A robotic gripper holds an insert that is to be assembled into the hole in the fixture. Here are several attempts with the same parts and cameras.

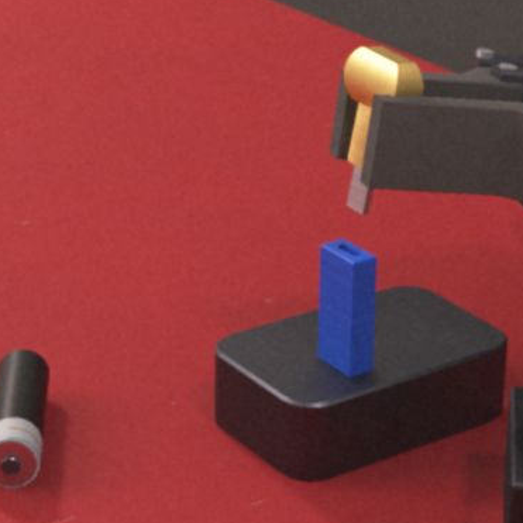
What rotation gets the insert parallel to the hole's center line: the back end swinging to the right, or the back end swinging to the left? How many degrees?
left, 9°

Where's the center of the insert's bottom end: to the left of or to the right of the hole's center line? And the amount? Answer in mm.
right, 2 mm

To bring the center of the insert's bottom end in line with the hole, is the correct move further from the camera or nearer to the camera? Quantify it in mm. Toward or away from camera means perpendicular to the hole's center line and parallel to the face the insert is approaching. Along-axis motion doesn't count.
further, 2 mm

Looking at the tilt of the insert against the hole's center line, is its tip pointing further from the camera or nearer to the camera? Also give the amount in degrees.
nearer, 2°

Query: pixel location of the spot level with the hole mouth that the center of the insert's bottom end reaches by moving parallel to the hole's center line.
(354, 253)

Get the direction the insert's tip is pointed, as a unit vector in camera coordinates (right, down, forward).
[-0.19, 0.91, 0.36]

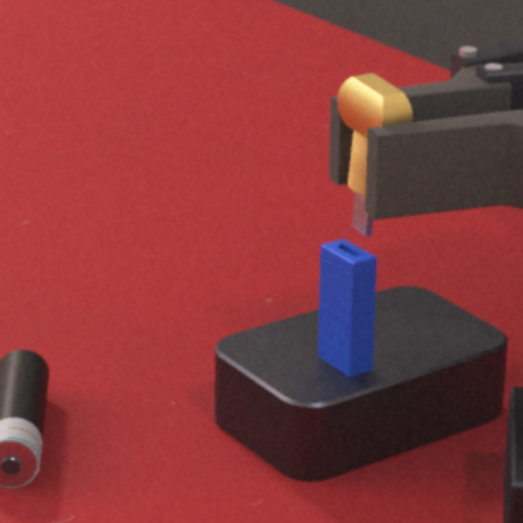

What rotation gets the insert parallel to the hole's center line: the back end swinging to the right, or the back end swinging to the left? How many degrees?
left, 4°

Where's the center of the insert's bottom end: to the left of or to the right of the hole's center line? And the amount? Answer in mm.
right, 3 mm

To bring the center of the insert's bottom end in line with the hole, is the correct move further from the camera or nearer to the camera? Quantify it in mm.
nearer, 4 mm

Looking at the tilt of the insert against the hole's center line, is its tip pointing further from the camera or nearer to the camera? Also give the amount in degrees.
further, 5°

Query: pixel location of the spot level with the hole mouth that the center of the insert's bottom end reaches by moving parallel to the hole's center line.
(360, 244)

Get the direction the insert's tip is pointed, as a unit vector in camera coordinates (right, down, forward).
[-0.09, 0.87, 0.48]

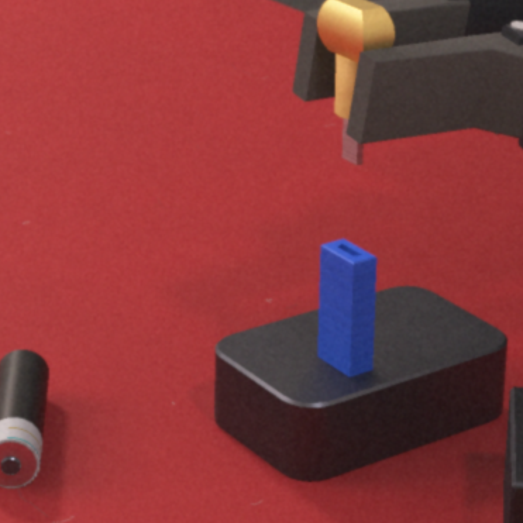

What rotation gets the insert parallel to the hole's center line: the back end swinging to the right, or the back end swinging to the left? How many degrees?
0°

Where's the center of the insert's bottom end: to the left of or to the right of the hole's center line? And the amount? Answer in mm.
0 mm

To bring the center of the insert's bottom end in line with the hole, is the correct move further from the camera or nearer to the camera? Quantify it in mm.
0 mm

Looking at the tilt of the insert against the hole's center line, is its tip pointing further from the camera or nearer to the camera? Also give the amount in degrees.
0°

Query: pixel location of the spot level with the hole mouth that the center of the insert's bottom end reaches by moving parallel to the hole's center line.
(348, 250)

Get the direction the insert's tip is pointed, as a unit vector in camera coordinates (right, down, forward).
[-0.02, 0.92, 0.40]

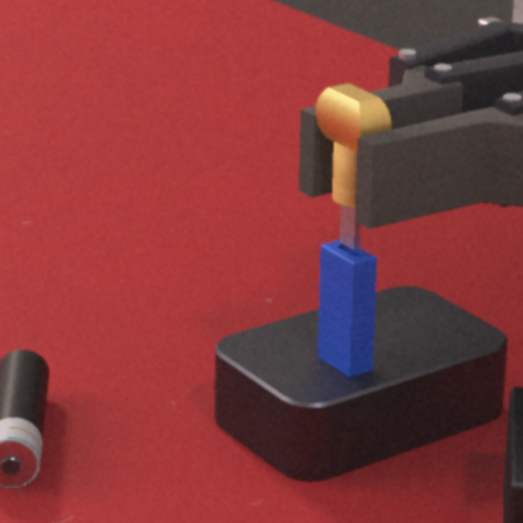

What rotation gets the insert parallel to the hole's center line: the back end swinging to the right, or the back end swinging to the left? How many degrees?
0°

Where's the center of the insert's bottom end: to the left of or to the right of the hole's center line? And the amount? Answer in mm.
0 mm

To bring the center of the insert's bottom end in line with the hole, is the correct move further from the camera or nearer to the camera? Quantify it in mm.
0 mm

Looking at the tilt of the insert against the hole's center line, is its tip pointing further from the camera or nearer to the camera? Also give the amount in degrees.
0°

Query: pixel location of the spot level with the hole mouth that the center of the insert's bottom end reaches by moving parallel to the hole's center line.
(348, 250)

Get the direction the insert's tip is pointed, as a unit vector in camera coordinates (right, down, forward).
[-0.03, 0.91, 0.40]

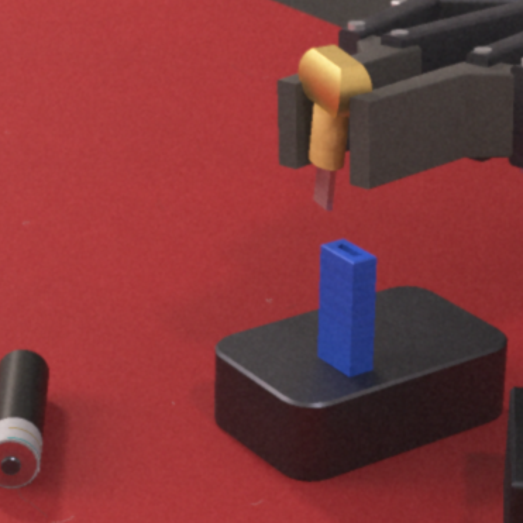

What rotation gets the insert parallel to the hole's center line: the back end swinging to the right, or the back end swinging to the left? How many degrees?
left, 4°

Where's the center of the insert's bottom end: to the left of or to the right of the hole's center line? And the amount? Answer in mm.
left, 7 mm

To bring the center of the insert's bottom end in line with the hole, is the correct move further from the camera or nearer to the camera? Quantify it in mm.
nearer, 1 mm

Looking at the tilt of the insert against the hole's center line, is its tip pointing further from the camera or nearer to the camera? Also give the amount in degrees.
further, 6°

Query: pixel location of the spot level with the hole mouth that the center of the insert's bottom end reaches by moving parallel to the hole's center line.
(321, 248)

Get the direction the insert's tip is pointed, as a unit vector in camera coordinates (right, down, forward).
[-0.09, 0.86, 0.49]
